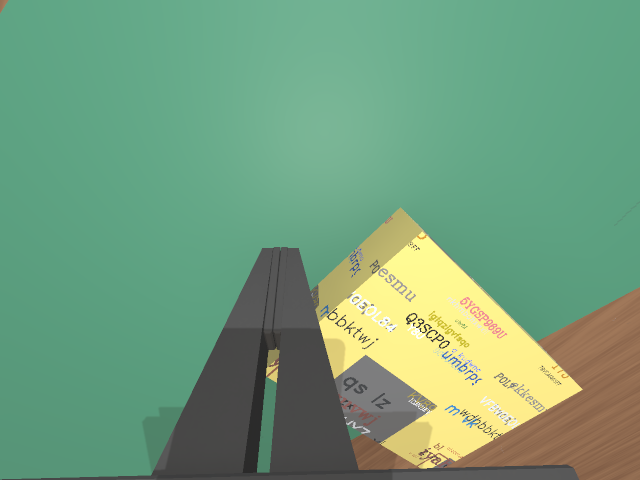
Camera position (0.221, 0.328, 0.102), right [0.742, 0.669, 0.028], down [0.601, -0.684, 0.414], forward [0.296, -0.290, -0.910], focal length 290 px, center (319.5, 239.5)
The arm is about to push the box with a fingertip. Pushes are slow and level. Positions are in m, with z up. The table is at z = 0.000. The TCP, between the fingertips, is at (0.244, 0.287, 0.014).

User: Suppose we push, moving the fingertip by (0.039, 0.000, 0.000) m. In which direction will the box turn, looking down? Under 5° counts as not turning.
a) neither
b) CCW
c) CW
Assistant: a
